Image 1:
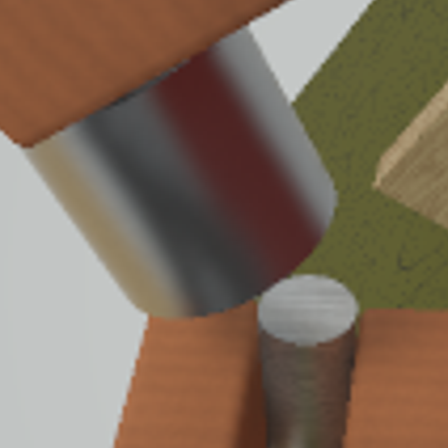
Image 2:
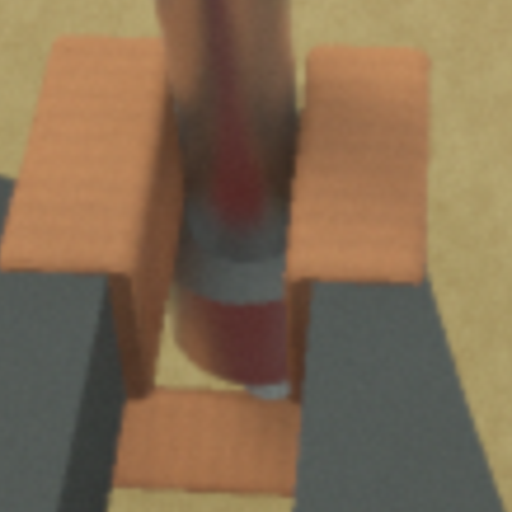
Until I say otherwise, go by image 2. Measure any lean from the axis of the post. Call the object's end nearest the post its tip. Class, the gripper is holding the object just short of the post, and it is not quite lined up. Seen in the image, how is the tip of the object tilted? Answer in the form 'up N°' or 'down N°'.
down 22°
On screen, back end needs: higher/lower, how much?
Lower, 22°
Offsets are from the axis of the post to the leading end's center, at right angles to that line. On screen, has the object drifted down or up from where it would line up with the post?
Up
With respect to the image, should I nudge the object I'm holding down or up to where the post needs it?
down
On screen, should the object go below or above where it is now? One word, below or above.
below
